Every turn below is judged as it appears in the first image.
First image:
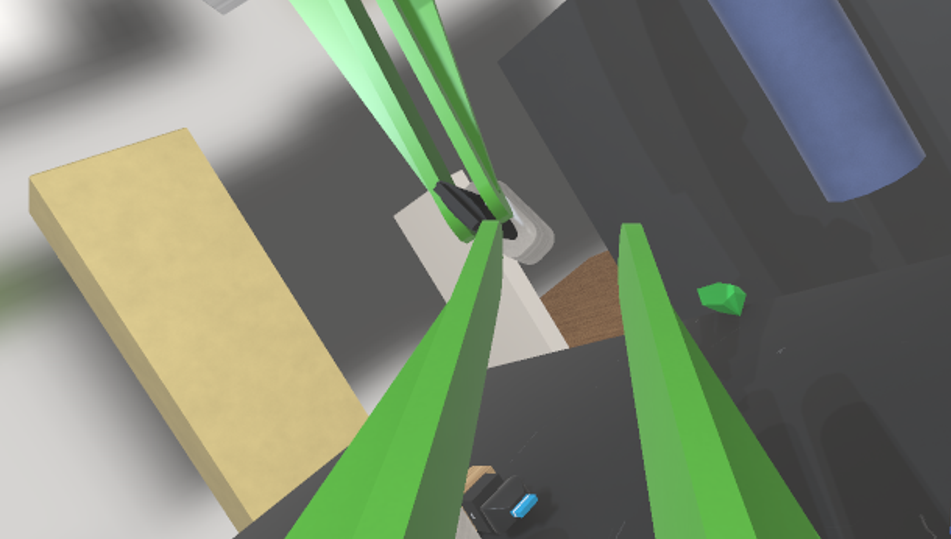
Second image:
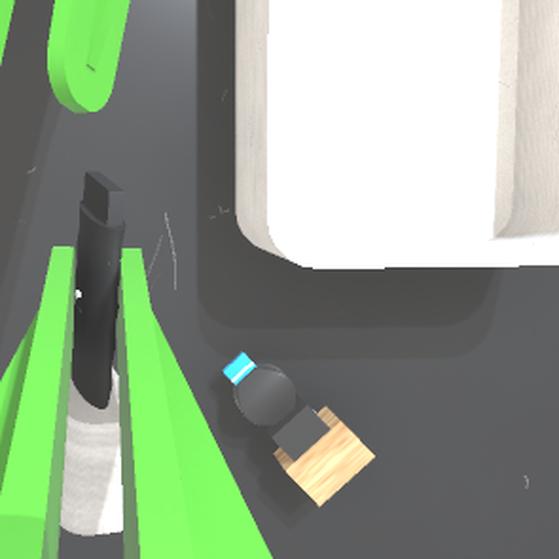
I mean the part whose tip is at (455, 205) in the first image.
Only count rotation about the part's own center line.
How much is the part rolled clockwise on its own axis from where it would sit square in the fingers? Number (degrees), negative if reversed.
-17
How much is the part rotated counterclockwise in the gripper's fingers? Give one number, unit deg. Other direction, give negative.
17
